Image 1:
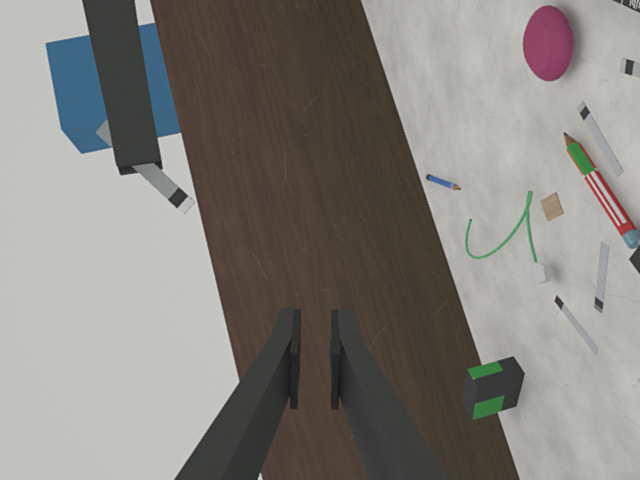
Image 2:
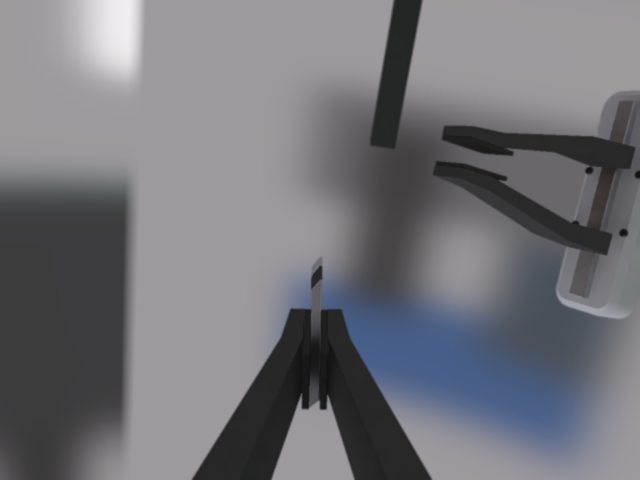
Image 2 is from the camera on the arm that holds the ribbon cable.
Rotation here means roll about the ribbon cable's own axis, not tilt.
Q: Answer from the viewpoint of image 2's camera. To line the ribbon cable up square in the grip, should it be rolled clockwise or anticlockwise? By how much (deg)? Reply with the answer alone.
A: Anticlockwise, 24 deg
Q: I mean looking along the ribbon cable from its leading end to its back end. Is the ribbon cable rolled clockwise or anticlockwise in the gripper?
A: Anticlockwise
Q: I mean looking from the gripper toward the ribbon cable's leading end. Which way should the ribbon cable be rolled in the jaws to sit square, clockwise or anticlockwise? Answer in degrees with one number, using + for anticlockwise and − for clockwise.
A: 24
